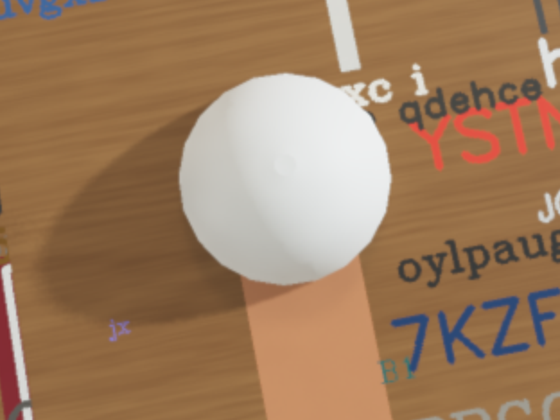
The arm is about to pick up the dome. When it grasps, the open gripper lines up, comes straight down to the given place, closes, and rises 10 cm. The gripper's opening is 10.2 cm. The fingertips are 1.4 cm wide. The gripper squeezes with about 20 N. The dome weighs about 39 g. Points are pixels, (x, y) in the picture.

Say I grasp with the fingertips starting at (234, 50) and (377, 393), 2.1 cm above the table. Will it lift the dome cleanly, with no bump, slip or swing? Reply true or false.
false
